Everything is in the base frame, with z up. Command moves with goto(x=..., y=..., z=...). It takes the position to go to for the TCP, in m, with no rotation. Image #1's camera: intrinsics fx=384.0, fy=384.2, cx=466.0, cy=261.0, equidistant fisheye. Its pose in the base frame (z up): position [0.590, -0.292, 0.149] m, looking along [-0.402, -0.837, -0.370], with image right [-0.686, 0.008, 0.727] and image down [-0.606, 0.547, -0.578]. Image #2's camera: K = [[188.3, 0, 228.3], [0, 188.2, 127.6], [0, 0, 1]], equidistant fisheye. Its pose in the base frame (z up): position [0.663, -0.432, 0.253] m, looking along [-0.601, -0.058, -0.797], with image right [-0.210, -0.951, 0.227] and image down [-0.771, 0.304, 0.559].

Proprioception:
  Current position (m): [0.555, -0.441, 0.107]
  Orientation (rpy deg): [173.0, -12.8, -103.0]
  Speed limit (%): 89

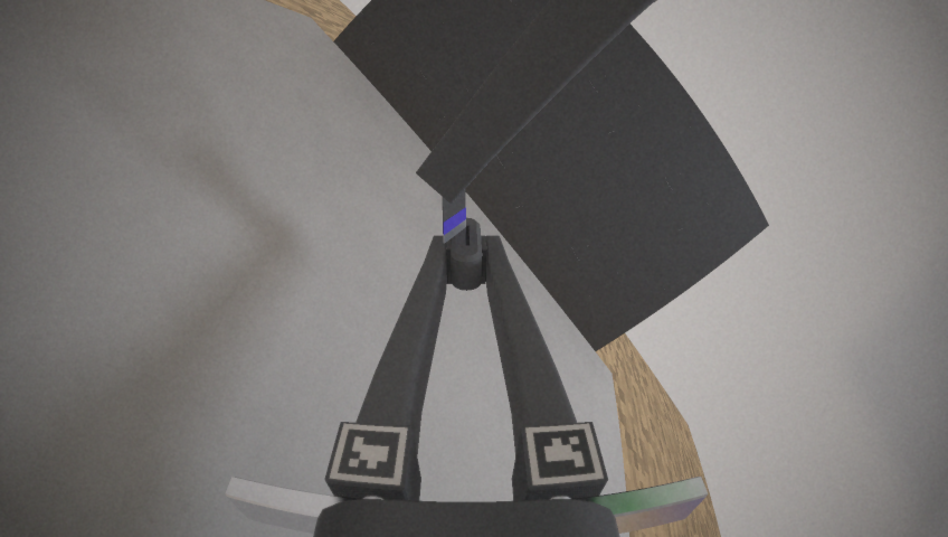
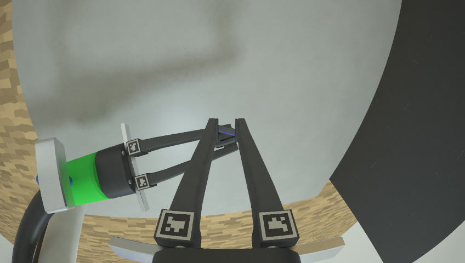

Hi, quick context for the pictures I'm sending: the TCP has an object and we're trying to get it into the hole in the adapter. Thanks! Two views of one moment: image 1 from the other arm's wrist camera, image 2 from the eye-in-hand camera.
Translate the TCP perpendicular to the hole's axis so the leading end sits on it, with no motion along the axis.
goto(x=0.551, y=-0.441, z=0.111)
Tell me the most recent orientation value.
[173.0, -12.8, -103.0]
